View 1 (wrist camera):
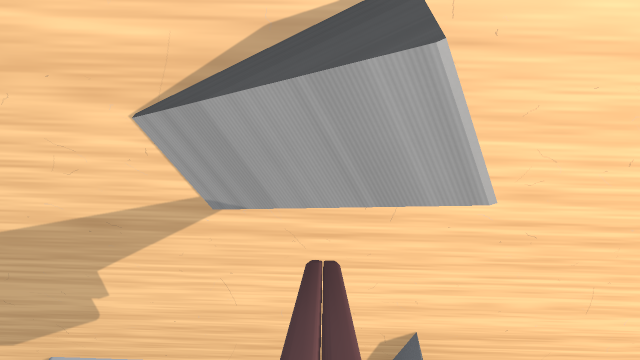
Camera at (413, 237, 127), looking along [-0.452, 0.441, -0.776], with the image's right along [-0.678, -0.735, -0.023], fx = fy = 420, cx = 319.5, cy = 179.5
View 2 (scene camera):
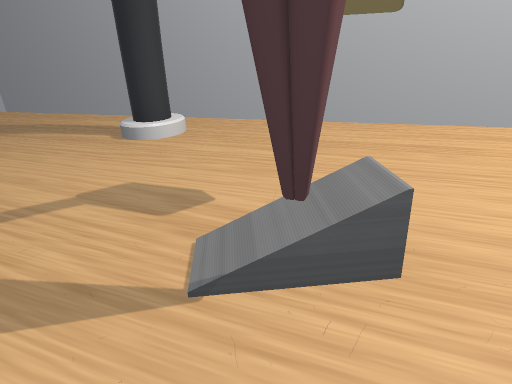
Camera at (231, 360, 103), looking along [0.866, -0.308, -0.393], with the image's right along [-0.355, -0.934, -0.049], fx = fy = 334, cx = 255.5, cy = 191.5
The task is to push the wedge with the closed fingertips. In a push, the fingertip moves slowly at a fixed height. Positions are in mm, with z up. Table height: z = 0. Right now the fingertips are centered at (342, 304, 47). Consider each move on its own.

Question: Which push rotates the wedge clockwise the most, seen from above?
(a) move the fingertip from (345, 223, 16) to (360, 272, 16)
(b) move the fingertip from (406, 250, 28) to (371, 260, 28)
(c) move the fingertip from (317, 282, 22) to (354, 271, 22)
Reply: (b)

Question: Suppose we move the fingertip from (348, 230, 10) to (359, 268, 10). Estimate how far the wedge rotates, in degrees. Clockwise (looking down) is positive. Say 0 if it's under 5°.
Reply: 0

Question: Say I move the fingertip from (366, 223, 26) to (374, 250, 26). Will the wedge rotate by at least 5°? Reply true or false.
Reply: true
